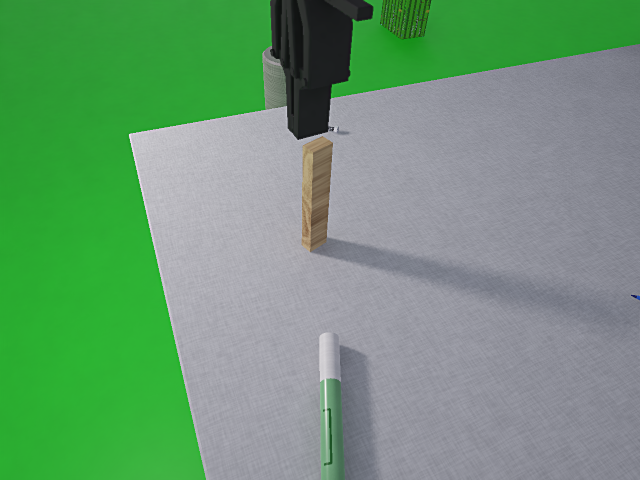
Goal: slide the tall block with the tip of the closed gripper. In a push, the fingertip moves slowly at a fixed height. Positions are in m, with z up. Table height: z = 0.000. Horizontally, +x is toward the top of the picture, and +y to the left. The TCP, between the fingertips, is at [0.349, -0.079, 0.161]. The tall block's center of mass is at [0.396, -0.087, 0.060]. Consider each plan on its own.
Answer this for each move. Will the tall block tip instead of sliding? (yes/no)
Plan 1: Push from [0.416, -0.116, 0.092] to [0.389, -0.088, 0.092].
yes
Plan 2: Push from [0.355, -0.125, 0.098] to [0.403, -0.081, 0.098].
yes
